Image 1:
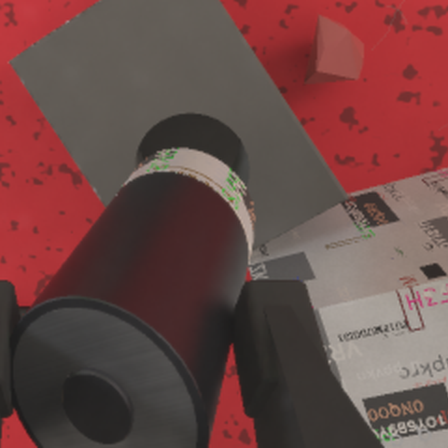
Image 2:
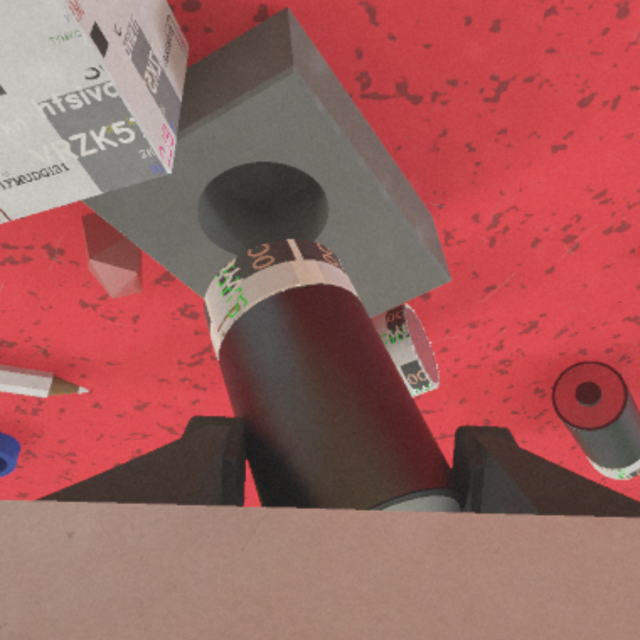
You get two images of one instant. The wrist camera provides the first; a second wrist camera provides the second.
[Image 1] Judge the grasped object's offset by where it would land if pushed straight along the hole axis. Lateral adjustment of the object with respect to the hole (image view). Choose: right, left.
Right

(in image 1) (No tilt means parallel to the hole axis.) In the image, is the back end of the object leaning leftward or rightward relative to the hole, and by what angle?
Leftward, 15°
